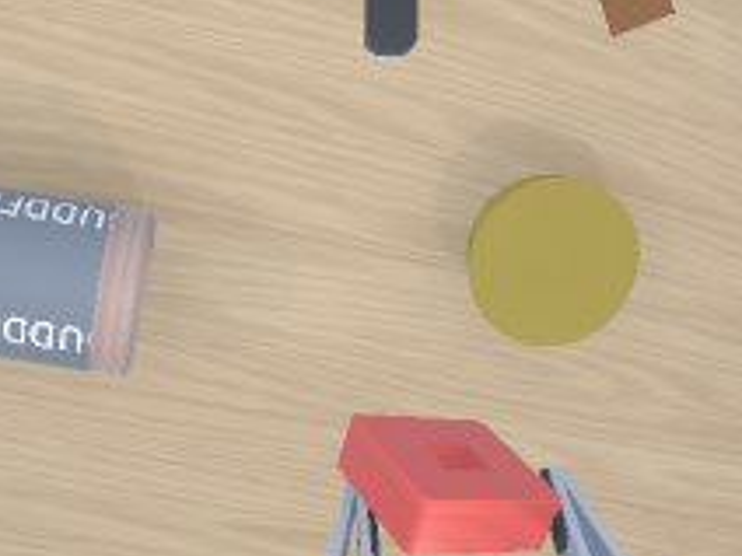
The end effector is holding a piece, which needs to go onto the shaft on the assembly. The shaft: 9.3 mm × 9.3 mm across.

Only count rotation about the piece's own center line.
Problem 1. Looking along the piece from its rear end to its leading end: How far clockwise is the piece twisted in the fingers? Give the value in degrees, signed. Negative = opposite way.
+22

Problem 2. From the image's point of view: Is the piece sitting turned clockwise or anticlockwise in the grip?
anticlockwise

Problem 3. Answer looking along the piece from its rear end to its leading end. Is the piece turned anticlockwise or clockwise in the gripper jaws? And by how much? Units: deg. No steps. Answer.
clockwise, 22°
